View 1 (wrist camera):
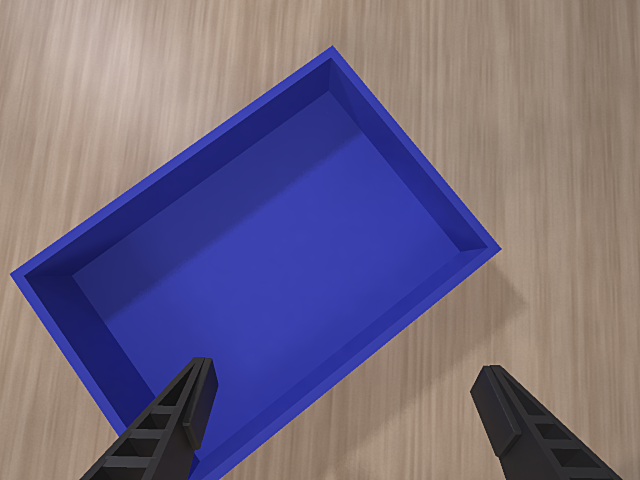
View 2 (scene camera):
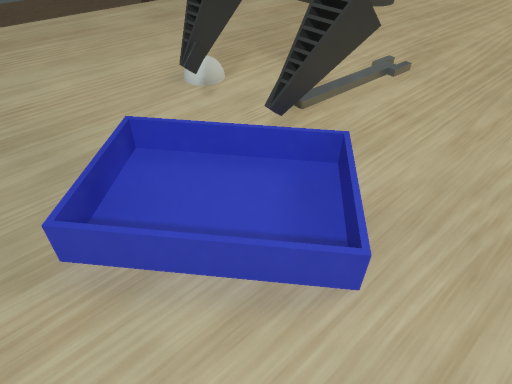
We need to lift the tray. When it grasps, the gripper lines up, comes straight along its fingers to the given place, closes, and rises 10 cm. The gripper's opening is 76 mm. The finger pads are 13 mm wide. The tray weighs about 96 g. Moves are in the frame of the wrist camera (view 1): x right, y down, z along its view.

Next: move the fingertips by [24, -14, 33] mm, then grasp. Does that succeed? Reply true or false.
false
